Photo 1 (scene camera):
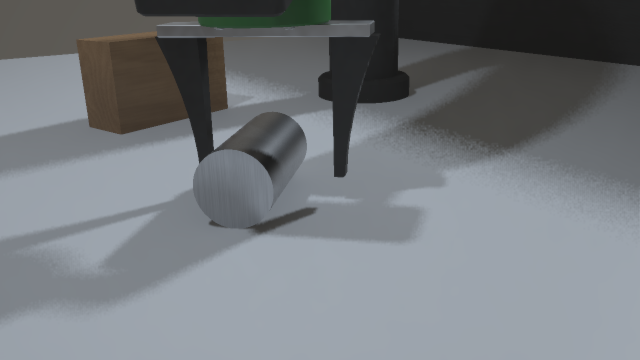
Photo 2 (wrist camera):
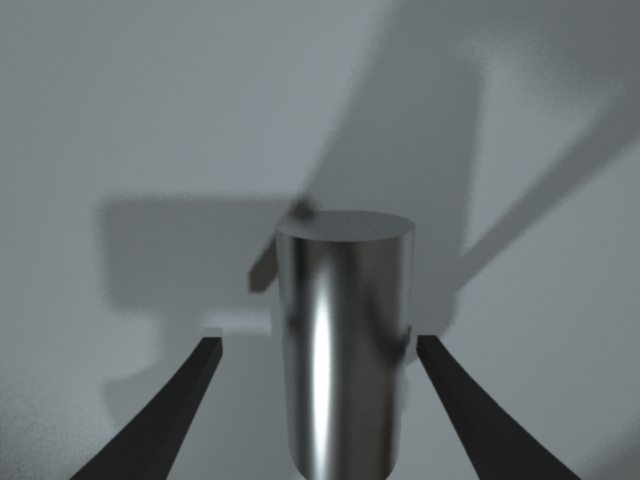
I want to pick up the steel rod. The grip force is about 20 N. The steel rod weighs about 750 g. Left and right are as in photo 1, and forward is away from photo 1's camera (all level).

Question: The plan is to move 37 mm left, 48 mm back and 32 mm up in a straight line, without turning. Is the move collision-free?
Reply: Yes.
